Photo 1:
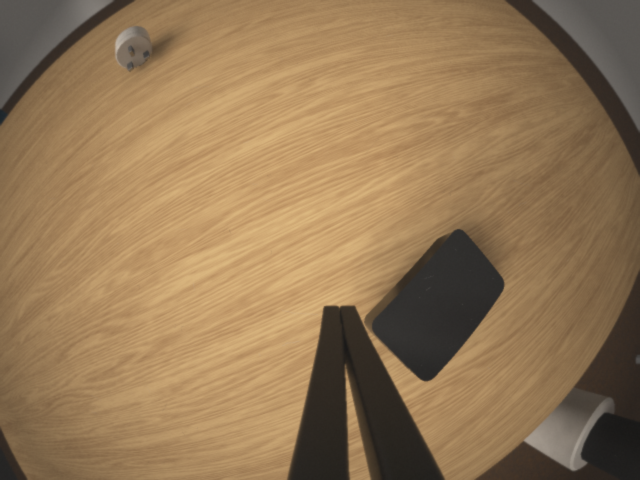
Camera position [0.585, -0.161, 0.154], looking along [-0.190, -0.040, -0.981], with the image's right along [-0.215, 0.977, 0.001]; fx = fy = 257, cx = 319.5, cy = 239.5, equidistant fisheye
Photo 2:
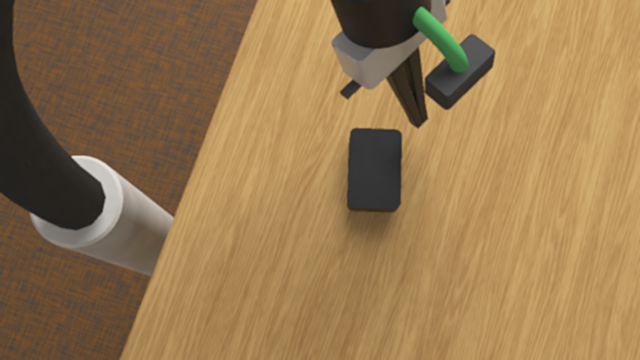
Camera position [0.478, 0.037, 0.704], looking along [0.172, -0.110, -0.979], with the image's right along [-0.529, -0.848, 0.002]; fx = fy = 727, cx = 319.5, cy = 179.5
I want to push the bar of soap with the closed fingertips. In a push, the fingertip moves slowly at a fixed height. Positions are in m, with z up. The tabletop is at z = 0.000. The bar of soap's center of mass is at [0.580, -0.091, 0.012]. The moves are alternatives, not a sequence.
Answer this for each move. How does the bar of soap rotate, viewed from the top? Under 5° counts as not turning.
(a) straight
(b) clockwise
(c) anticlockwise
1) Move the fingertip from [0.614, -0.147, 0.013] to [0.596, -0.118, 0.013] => a
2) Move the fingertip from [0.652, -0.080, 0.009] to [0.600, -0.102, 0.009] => b
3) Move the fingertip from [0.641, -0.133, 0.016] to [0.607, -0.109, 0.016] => a
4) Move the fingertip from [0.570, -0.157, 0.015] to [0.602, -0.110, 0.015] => c
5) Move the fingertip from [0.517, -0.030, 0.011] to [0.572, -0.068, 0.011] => b
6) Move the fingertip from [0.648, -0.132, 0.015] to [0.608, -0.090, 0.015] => c
